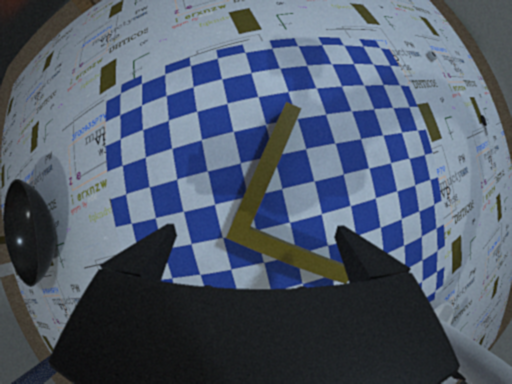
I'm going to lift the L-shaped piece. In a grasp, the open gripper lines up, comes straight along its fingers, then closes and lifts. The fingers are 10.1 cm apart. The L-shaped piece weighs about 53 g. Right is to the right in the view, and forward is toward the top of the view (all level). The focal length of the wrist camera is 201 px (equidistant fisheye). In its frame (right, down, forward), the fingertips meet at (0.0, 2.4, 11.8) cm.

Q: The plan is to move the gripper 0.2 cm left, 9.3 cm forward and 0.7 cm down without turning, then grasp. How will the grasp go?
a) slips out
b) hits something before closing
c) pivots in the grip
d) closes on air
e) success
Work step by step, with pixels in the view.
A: Open fingertips: (183, 97) and (322, 98)
Their height above the table: 4.9 cm
Way in: clear.
Between the pads: nothing. They close 5.6 cm to the side of it.
Answer: d
